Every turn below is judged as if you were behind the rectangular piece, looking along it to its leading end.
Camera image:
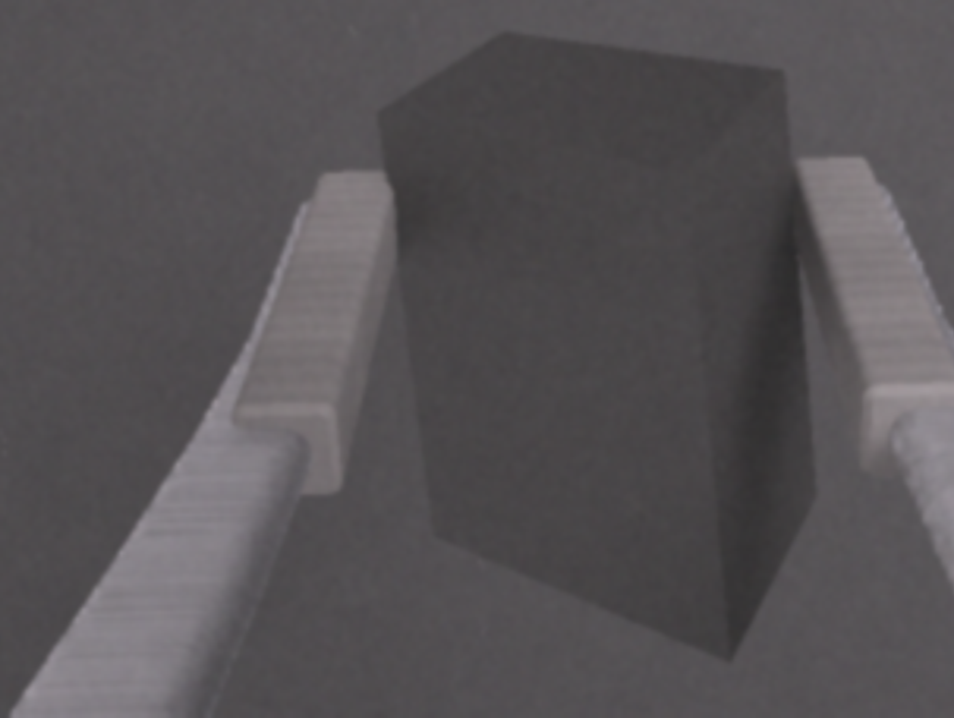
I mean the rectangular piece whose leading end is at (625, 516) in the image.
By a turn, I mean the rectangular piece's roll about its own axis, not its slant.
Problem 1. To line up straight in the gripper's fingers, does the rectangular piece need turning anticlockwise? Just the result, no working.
Yes

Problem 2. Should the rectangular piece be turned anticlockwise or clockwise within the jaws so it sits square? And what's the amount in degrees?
32° anticlockwise
